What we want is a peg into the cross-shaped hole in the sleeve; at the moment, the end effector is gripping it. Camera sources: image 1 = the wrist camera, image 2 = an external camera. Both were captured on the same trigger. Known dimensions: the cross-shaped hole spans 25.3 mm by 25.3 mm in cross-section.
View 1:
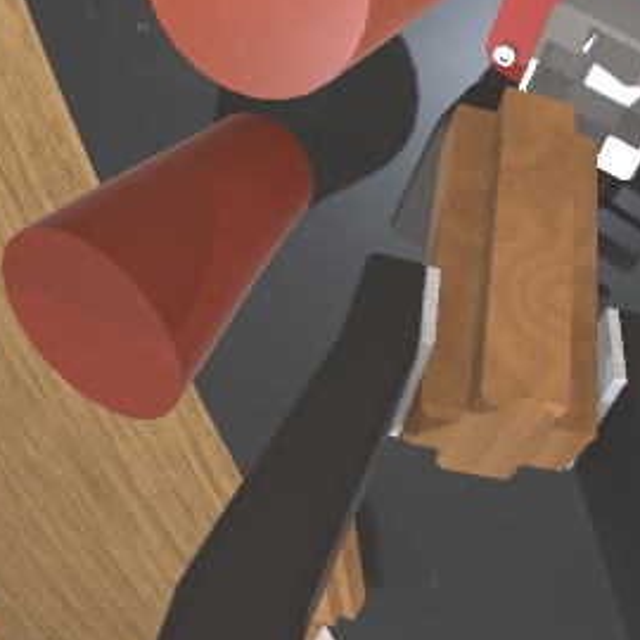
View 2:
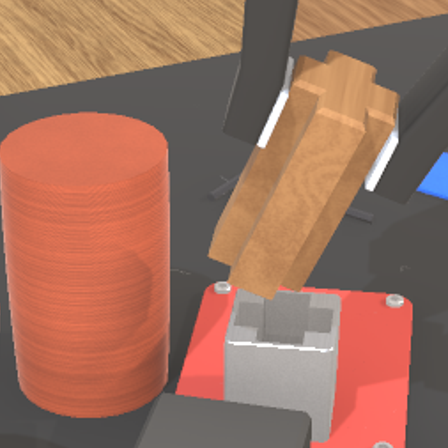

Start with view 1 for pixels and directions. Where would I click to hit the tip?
(518, 139)

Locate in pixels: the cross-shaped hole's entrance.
(594, 95)

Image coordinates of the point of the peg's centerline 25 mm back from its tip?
(510, 249)

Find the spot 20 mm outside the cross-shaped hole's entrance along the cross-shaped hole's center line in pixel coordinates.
(564, 139)

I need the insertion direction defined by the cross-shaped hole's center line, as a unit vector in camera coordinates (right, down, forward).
[0.34, -0.61, 0.72]

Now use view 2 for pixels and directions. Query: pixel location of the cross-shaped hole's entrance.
(283, 317)

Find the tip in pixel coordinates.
(255, 262)

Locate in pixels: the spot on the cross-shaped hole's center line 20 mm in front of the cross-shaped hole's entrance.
(286, 251)

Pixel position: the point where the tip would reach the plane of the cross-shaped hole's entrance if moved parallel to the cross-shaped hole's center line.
(254, 325)

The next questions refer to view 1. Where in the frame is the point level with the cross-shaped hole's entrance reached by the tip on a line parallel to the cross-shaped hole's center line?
(550, 98)

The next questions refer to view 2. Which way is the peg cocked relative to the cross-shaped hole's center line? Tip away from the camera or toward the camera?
Away

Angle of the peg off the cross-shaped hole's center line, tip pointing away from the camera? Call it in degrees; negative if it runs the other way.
13.7

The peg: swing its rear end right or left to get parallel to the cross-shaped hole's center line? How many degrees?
20.0 degrees left

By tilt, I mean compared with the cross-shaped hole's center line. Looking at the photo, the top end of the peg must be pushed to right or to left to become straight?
left

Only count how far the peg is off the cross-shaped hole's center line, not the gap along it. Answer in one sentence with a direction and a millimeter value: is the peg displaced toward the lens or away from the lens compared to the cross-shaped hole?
It is displaced 4 mm toward the lens.

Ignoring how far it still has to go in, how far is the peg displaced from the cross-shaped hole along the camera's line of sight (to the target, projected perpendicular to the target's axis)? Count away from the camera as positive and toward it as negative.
-4 mm

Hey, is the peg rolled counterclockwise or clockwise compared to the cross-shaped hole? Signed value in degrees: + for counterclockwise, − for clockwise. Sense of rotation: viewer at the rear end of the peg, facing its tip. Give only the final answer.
0.0

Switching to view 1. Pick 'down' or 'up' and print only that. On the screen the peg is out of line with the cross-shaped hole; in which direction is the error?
down
